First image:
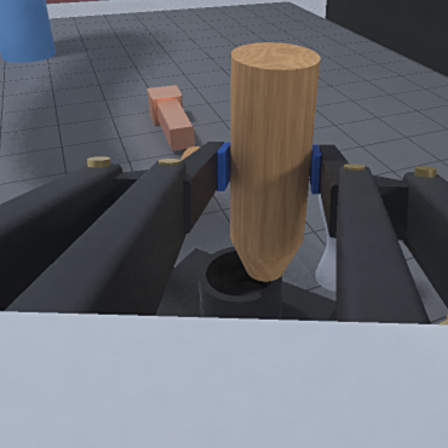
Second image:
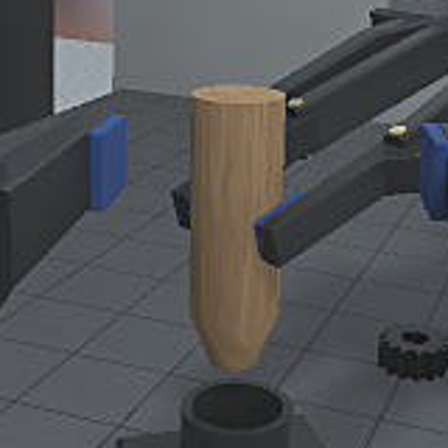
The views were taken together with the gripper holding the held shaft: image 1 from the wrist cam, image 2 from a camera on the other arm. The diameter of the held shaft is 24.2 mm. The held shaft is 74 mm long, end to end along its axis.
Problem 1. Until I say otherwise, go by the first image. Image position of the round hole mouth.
(240, 271)
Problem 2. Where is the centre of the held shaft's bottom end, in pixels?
(265, 268)
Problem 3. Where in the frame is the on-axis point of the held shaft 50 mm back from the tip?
(271, 135)
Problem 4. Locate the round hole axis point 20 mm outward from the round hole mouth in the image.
(239, 225)
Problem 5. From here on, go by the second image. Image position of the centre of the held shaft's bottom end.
(233, 360)
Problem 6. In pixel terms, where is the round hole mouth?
(237, 405)
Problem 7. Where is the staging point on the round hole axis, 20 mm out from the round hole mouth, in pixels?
(240, 336)
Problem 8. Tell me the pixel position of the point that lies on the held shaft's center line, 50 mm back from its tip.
(236, 184)
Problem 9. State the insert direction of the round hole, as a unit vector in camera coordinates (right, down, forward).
[-0.06, 0.97, 0.25]
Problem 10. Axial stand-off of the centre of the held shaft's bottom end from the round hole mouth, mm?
7 mm
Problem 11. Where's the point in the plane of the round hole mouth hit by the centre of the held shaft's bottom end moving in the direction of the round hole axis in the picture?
(231, 384)
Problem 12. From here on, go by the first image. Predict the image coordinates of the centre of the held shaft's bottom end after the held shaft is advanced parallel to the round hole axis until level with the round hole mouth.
(265, 285)
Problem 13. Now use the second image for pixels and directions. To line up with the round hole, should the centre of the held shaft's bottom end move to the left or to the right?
right
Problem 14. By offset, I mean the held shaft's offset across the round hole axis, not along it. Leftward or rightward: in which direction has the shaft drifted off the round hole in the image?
Leftward
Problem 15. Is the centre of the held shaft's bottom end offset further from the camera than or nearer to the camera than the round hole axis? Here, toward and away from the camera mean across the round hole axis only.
further
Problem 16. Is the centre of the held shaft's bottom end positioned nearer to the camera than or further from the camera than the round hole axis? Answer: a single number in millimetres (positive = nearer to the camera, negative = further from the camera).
-11
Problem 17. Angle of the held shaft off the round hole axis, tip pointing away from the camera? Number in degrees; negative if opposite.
-1
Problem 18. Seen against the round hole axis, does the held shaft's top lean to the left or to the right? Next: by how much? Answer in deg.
left, 1°
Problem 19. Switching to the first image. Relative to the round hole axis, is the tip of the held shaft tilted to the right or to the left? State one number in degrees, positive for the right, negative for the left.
-2
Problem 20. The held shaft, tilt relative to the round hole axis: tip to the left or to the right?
left
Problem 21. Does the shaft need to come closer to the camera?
No.
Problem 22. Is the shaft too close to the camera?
Yes.
